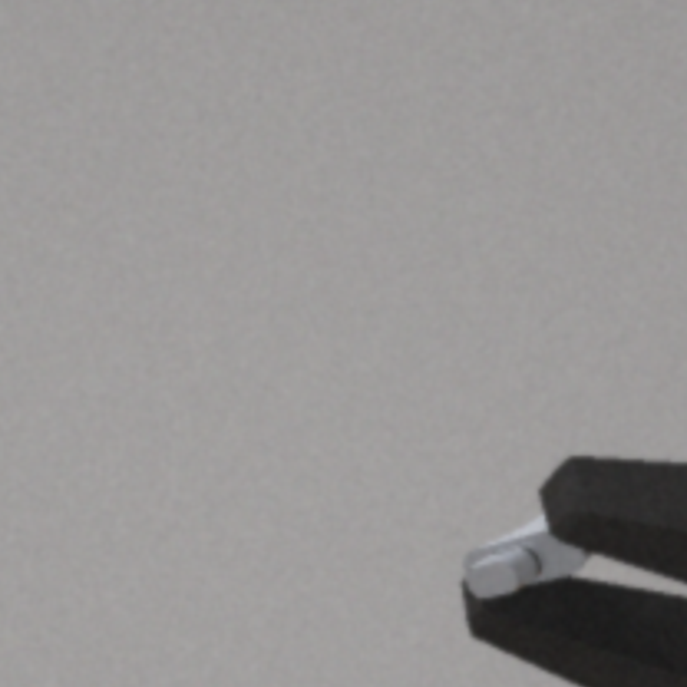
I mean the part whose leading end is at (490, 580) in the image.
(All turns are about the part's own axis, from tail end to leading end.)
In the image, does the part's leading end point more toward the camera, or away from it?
toward
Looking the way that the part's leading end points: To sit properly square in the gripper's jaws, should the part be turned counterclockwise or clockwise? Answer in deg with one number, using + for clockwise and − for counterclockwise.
28
